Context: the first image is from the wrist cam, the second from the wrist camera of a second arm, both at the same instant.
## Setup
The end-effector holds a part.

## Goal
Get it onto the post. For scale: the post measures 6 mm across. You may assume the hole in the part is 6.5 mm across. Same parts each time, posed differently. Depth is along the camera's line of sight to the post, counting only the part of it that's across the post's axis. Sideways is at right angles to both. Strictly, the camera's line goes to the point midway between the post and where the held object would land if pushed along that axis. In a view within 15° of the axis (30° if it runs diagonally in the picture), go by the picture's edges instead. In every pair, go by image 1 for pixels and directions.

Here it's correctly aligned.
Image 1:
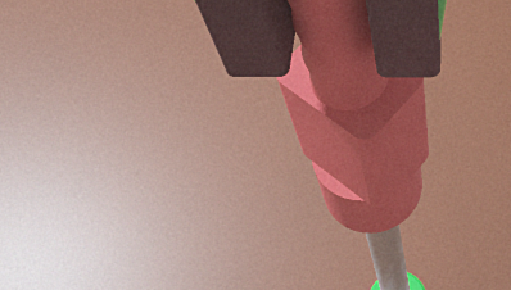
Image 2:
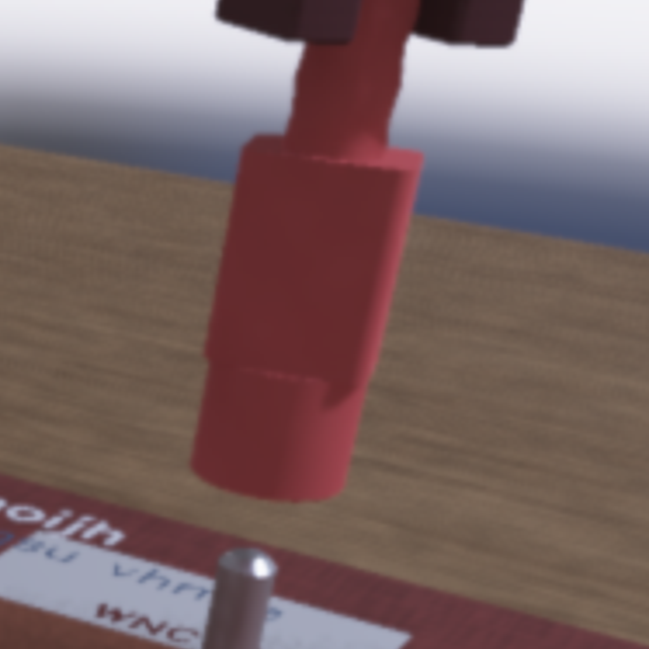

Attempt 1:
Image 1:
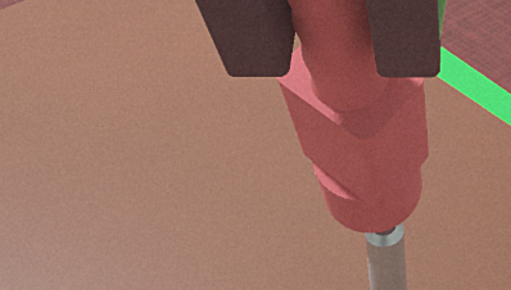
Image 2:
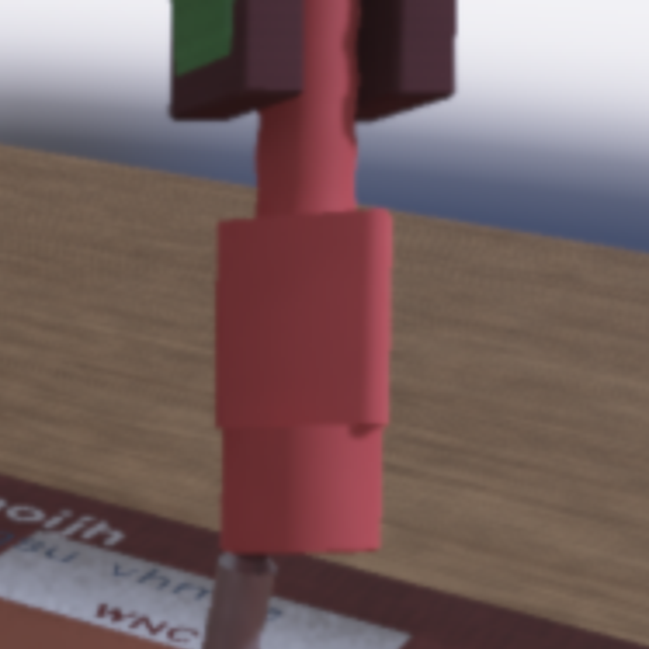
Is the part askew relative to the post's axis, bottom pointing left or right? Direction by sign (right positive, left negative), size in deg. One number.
3
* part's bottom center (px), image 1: (373, 185)
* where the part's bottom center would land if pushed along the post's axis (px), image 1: (374, 197)

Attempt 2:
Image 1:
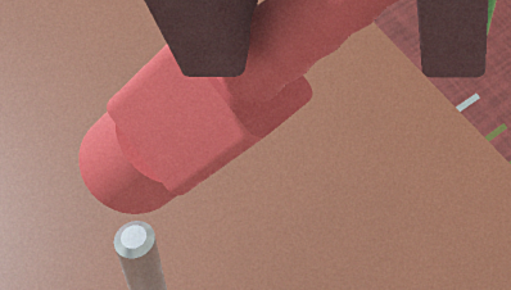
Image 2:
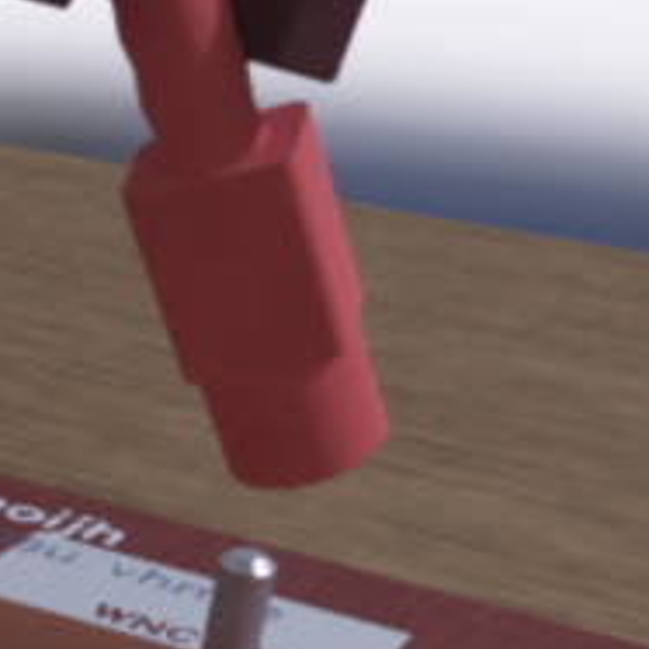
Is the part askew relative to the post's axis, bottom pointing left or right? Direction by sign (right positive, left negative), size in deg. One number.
-27
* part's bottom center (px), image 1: (132, 162)
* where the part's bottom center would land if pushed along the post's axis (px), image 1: (141, 201)

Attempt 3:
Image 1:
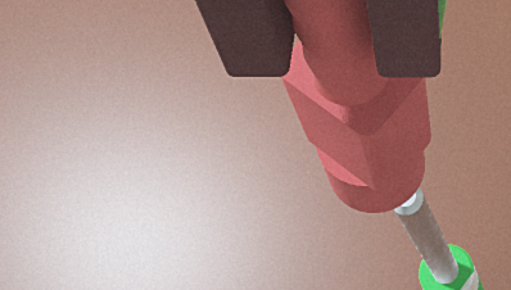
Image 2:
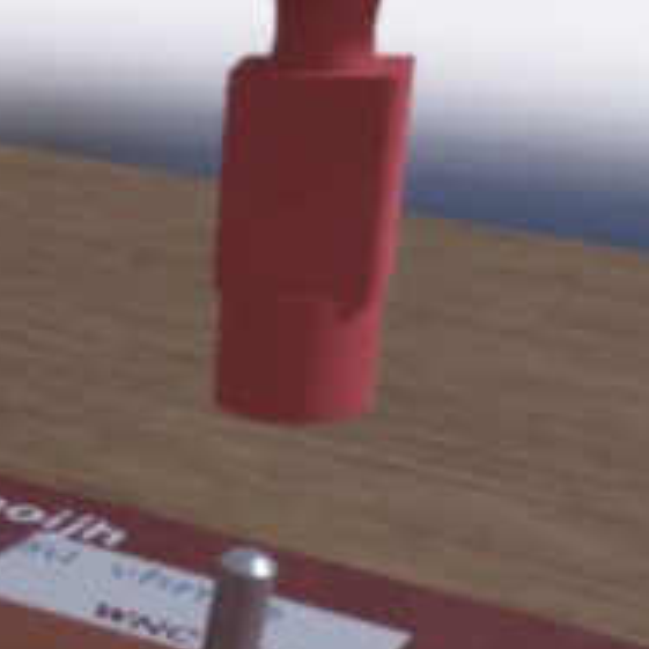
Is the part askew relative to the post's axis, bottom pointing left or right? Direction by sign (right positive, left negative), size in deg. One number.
-5
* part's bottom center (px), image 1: (376, 165)
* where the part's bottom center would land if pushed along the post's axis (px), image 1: (396, 200)

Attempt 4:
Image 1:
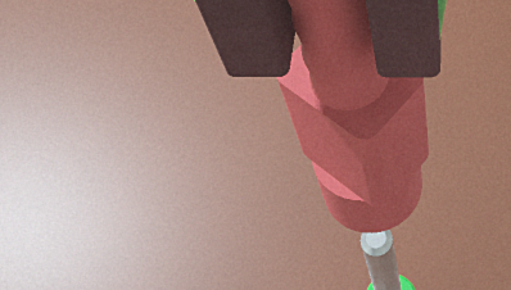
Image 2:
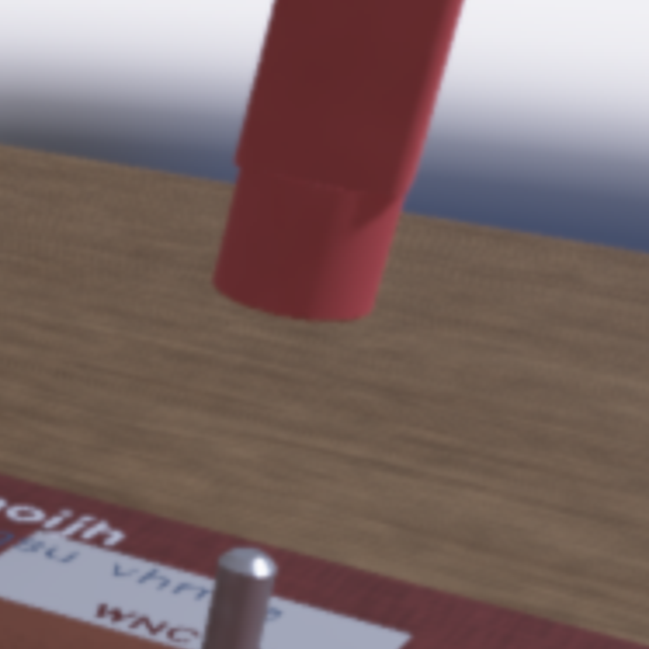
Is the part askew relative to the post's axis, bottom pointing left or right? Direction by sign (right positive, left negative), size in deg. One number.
0
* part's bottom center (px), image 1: (373, 185)
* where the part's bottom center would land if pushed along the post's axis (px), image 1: (383, 237)

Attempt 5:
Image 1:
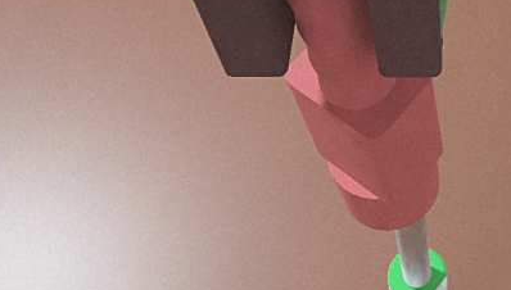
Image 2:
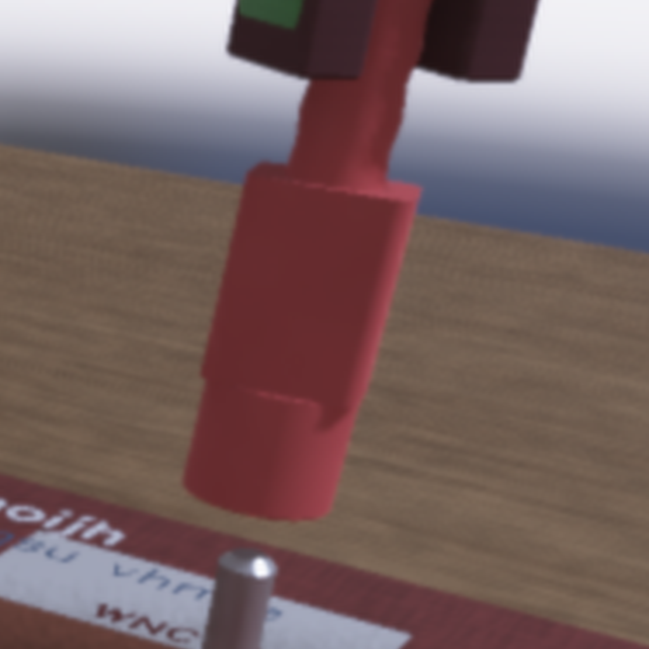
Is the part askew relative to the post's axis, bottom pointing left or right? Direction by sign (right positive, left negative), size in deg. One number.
3
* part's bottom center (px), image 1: (390, 183)
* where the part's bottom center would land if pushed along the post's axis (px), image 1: (392, 196)
